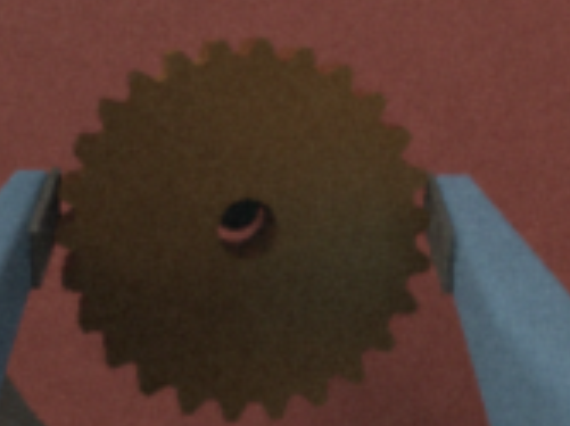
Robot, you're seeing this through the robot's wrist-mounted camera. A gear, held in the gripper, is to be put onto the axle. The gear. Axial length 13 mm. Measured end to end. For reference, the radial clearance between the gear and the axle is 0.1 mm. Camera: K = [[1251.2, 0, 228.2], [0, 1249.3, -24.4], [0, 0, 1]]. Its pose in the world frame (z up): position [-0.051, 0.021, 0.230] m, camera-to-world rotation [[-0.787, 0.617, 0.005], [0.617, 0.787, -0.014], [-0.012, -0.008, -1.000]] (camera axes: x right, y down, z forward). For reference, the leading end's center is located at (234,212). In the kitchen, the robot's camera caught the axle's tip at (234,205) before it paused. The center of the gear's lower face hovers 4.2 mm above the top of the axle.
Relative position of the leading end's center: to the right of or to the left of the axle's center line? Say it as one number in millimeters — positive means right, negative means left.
0
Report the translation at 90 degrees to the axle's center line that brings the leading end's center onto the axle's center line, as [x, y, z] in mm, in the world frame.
[0.0, 0.0, 0.0]
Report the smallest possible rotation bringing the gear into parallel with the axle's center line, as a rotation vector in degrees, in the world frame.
[2, 7, 0]
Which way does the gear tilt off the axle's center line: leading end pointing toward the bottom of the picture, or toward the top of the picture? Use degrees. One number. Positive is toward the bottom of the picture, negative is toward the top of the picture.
2
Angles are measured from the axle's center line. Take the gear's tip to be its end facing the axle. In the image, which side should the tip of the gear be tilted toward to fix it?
Right
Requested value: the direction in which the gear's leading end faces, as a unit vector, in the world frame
[0.12, -0.04, -0.99]
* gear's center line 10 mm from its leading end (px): (245,225)
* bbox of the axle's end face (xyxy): [209, 179, 260, 231]
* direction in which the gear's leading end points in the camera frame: [-0.11, 0.05, 0.99]
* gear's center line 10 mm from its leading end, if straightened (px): (234,228)
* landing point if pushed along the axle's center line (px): (235,205)
